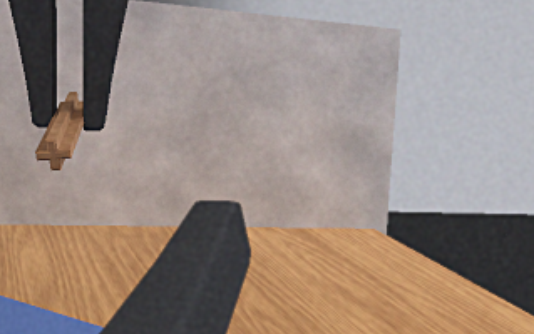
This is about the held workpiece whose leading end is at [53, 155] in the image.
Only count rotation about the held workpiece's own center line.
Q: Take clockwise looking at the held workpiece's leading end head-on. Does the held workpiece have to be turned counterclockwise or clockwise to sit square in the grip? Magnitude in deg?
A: clockwise, 8°
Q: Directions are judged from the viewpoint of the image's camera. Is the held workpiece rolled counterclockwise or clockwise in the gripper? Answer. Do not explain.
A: counterclockwise
